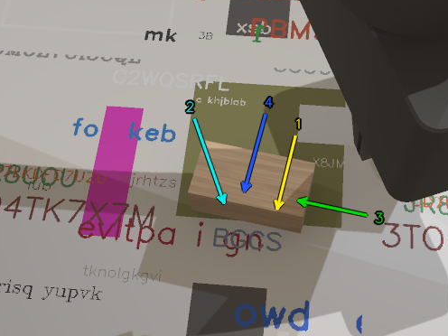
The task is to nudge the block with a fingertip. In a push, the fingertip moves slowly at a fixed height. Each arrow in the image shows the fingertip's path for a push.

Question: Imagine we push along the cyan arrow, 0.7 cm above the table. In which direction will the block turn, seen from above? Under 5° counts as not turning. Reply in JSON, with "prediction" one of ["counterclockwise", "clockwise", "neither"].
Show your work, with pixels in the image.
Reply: The push goes from (194, 119) to (223, 202).
In the image, it goes mostly down.
The center of mass is at (252, 186).
The push's line passes left of the center of mass.
Pushing down, left of the center of mass, turns it counterclockwise.
Answer: {"prediction": "counterclockwise"}
